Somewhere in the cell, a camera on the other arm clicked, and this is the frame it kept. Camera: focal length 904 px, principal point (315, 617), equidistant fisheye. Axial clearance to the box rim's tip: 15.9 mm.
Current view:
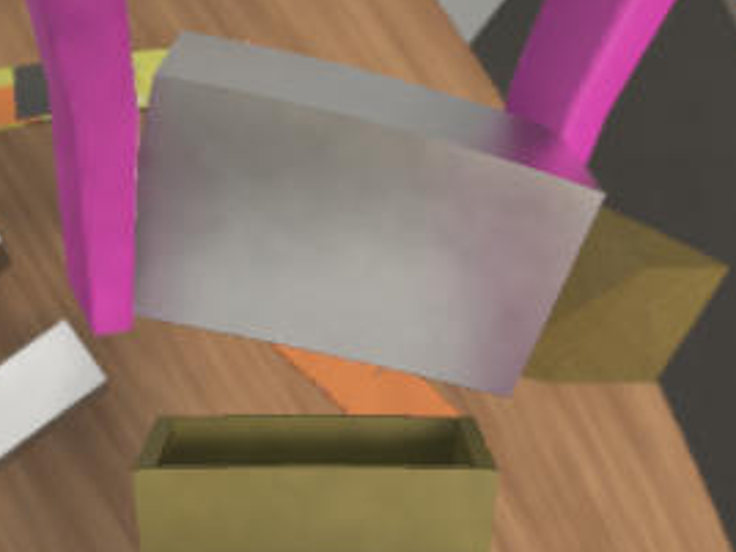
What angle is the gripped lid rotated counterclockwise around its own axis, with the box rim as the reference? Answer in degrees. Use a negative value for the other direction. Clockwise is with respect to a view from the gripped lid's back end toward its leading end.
2

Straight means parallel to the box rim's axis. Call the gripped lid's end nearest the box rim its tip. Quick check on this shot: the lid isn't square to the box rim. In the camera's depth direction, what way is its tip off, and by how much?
Away from the camera, 15°

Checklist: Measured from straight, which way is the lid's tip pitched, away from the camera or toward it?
The tip is pitched 15° away from the camera.

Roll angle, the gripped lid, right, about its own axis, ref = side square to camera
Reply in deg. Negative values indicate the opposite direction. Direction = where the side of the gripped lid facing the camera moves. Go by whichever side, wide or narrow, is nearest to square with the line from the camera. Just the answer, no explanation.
8

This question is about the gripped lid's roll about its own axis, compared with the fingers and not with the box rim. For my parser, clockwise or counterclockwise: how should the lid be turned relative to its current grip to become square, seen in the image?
counterclockwise

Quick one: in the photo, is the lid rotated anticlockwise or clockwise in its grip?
It's rotated clockwise in its grip.

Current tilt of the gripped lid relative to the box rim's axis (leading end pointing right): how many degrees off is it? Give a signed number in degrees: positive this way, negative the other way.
-15

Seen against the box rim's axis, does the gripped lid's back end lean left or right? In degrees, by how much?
15° right

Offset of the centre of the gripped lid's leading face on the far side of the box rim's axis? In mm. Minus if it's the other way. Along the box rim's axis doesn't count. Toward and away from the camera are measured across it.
7

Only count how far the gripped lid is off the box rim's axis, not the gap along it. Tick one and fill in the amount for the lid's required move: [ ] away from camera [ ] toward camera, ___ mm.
Toward camera, 7 mm
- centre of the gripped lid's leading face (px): (317, 307)
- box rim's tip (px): (315, 439)
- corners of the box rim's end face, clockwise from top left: (156, 416), (475, 416), (498, 470), (132, 470)
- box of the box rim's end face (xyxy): [132, 416, 498, 470]
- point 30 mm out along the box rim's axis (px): (315, 207)
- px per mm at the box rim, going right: 7.8
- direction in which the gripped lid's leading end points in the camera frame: [-0.25, 0.64, 0.72]
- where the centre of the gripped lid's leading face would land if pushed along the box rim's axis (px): (316, 421)
